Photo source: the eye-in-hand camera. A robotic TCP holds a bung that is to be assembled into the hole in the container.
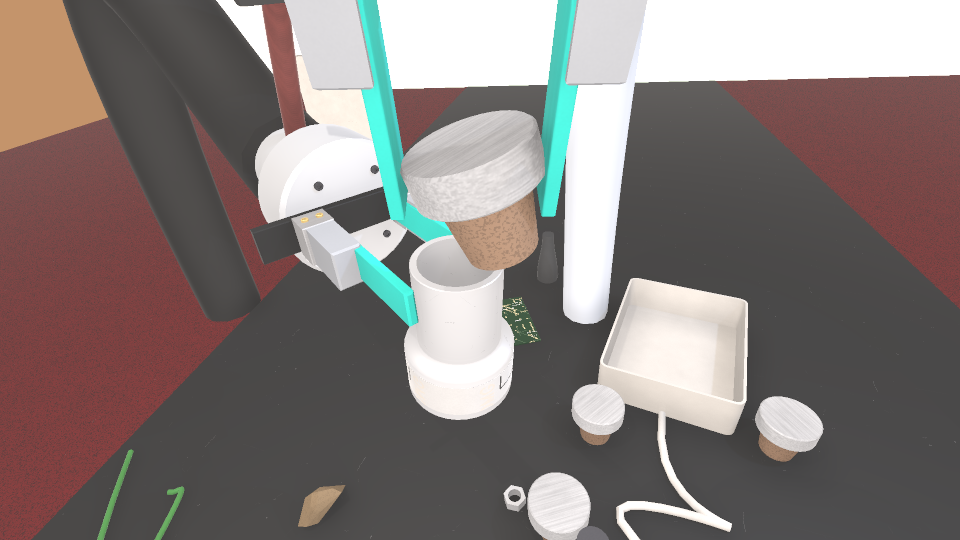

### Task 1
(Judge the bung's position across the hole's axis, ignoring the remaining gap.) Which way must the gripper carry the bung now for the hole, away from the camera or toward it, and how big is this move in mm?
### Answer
Away from the camera, 13.7 mm.

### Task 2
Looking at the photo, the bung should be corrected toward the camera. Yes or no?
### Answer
No

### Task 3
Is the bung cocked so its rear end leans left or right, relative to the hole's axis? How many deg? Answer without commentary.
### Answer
Left, 18.1°

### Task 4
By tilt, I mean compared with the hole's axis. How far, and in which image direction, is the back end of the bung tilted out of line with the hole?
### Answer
18.1° to the left
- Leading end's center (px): [502, 246]
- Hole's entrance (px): [456, 260]
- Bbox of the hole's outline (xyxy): [416, 238, 497, 286]
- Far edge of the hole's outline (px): [458, 238]
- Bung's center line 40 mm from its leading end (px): [467, 147]
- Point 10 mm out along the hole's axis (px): [456, 240]
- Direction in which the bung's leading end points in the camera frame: [0.31, 0.75, 0.58]
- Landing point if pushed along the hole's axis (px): [501, 282]
